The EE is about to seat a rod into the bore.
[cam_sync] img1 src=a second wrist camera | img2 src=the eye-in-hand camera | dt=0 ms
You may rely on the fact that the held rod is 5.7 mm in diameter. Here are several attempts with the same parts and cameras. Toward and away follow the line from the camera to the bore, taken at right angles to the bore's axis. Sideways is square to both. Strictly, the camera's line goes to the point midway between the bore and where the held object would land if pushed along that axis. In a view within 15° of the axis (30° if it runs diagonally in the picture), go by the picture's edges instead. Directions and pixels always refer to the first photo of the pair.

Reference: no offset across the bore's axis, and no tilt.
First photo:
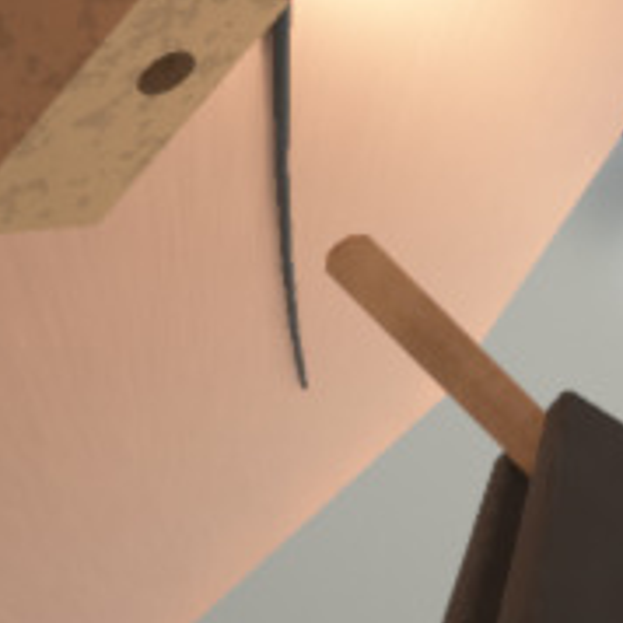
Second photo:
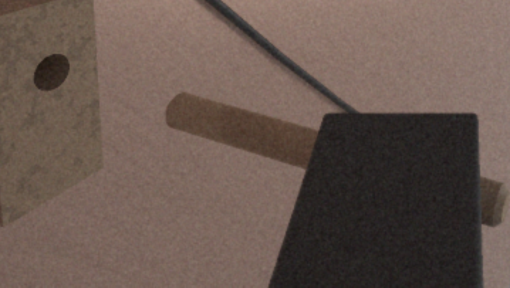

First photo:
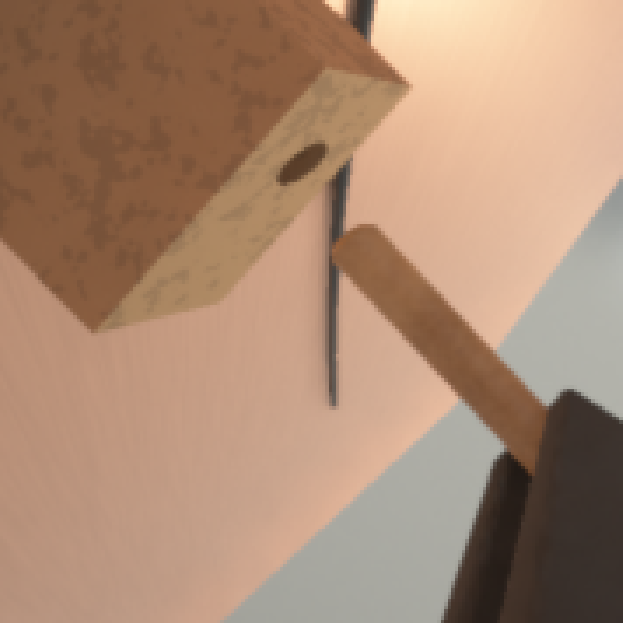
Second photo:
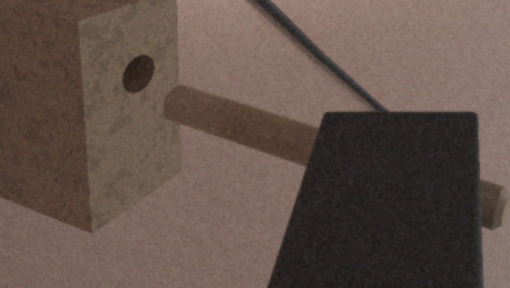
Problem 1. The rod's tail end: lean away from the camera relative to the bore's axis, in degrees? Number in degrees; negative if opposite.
+2
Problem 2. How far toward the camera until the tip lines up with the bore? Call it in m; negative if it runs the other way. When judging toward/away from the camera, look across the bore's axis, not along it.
-0.0028
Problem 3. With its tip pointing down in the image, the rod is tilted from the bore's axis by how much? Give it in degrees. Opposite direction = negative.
-2
